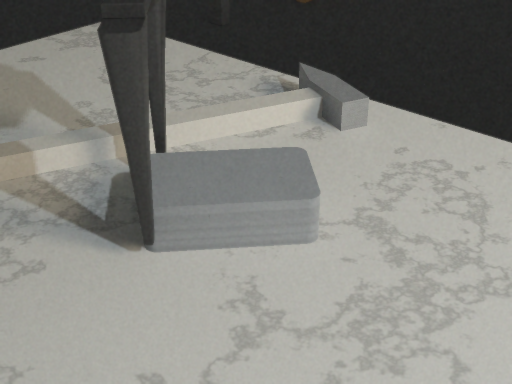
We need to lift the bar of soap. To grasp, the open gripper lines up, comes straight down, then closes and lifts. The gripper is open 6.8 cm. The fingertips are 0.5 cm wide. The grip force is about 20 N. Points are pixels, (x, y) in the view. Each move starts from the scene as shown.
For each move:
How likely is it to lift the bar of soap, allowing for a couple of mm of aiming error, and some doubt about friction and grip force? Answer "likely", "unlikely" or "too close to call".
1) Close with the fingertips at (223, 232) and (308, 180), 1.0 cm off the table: unlikely
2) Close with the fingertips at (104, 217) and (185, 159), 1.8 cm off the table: unlikely
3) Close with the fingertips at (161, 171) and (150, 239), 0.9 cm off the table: too close to call
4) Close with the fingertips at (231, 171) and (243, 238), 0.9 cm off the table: likely
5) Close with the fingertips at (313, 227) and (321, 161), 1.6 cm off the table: unlikely
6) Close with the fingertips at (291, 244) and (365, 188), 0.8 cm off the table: unlikely
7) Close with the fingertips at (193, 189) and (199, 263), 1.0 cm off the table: unlikely
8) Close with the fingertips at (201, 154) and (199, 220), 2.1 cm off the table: likely
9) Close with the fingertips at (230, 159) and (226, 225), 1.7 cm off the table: likely
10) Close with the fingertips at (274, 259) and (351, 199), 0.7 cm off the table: unlikely
